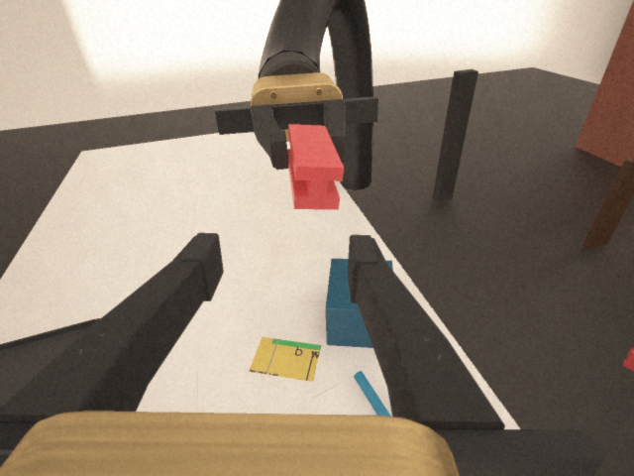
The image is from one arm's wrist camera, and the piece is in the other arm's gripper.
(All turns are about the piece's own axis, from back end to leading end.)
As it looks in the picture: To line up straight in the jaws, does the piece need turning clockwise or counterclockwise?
counterclockwise
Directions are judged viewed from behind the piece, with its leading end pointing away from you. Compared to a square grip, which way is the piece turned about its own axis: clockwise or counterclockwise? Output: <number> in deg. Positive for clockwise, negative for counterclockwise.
-7
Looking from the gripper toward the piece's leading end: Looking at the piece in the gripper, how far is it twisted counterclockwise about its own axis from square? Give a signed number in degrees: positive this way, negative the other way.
7
